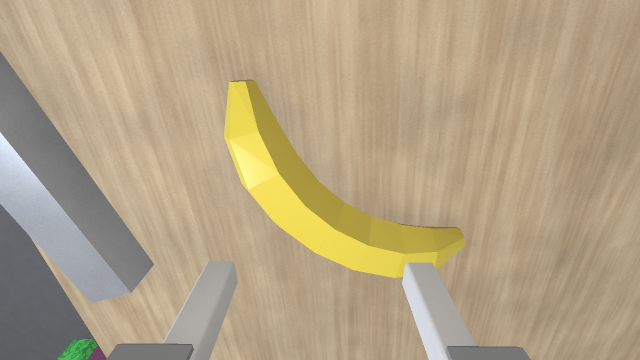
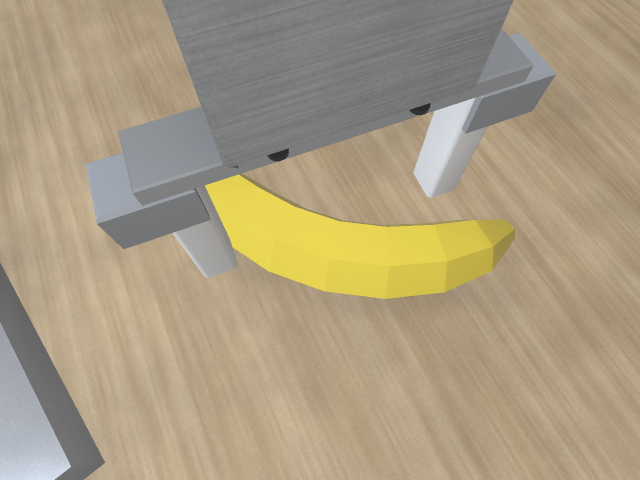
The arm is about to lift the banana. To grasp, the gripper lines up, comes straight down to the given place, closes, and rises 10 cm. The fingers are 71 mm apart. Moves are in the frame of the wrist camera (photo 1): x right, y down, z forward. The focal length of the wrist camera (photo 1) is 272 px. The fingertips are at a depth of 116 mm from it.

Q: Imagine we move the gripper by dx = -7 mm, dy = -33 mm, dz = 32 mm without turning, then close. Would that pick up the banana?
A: Yes

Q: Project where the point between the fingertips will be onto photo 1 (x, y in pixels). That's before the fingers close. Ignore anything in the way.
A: (307, 192)

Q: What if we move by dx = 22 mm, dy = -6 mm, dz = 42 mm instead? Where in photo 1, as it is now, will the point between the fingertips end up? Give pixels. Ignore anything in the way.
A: (358, 238)

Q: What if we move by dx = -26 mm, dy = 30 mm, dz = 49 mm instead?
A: (276, 295)
